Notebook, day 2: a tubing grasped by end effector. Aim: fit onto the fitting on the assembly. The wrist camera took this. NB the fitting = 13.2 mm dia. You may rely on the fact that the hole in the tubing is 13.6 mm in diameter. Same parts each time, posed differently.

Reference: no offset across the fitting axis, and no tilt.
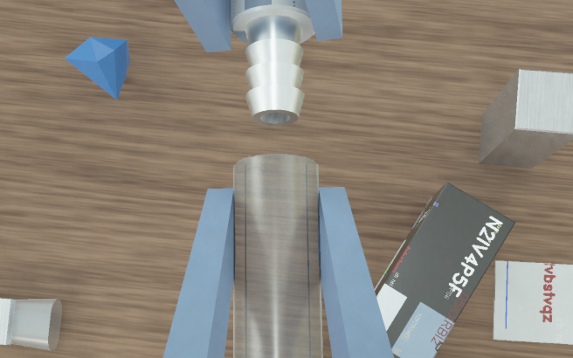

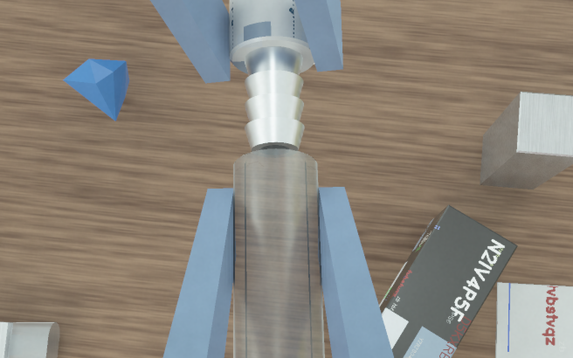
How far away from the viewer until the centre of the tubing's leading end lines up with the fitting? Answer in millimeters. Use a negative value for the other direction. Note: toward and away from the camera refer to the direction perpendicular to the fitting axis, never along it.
-2.1
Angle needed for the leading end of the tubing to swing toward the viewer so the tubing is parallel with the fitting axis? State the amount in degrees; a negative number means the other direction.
5
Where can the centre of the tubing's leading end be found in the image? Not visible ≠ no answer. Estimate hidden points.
[275, 165]
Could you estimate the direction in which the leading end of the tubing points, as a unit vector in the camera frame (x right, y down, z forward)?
[-0.02, -0.95, 0.30]

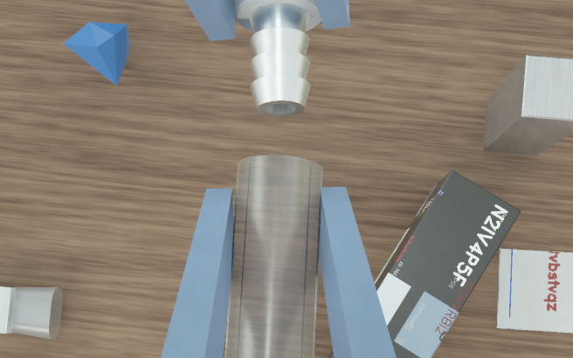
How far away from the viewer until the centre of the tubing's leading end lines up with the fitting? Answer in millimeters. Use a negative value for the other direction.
-3.7
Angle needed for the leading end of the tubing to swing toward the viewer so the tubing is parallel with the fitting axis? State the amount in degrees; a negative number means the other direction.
0
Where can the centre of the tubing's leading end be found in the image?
[280, 166]
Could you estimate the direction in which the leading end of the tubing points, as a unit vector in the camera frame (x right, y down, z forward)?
[0.06, -0.98, 0.19]

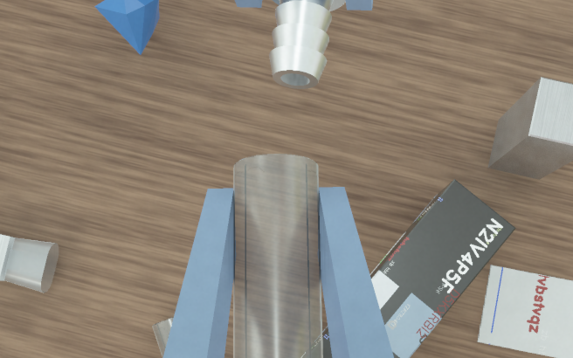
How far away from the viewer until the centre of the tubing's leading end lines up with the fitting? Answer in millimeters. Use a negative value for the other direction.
0.8
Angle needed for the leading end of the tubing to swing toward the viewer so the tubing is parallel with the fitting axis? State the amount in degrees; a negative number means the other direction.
1
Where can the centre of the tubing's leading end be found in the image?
[275, 166]
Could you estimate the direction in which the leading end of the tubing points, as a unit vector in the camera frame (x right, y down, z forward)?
[-0.01, -0.98, 0.20]

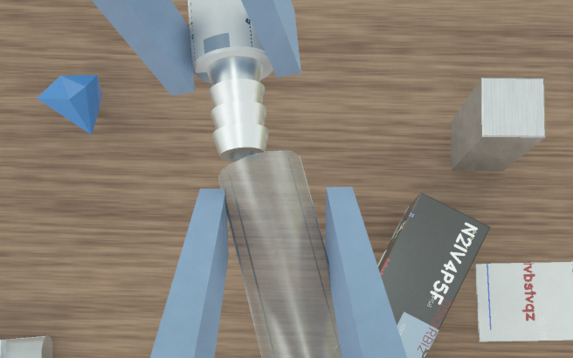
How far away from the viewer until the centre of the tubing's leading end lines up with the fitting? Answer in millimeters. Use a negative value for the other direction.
6.3
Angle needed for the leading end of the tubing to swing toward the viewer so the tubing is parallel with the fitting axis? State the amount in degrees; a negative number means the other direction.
2
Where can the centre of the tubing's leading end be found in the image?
[259, 167]
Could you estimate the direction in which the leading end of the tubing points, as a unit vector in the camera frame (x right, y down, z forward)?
[-0.24, -0.94, 0.23]

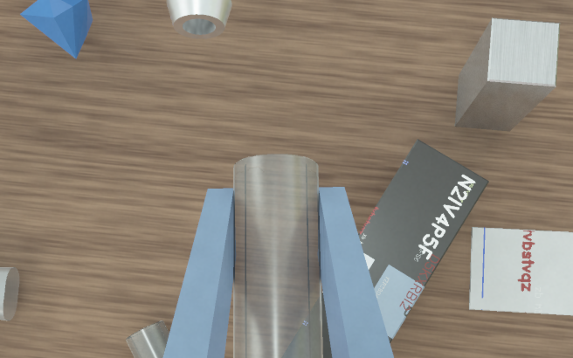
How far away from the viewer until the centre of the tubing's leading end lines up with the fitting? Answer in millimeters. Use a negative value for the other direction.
-17.2
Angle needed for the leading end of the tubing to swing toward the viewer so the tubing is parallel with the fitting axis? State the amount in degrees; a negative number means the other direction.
0
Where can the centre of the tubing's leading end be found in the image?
[275, 166]
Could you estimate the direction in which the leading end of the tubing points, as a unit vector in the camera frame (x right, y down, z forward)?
[-0.01, -0.98, 0.20]

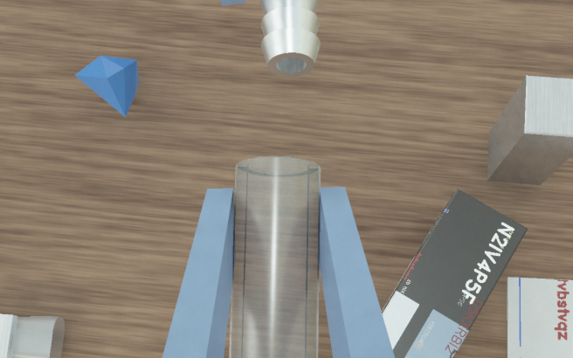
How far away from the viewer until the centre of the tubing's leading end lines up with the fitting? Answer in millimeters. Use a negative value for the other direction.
-5.2
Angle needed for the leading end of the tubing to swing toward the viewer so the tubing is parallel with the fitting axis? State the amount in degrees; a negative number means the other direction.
-8
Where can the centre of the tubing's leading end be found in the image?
[278, 167]
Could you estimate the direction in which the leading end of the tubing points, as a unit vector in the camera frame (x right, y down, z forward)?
[0.02, -0.99, 0.16]

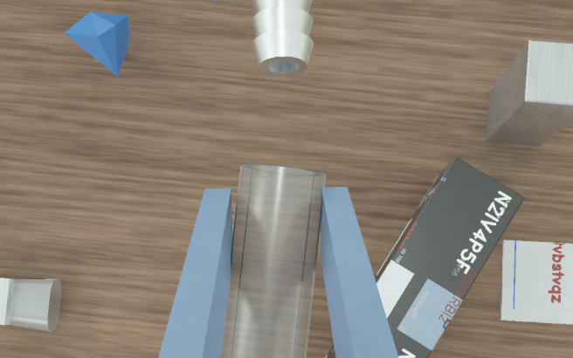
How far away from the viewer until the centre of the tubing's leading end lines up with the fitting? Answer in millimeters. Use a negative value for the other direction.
-6.3
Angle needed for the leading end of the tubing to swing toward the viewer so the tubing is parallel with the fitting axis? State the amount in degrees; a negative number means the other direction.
-11
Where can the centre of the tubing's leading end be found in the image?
[283, 170]
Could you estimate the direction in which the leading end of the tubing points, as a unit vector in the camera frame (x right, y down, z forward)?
[0.11, -0.99, 0.01]
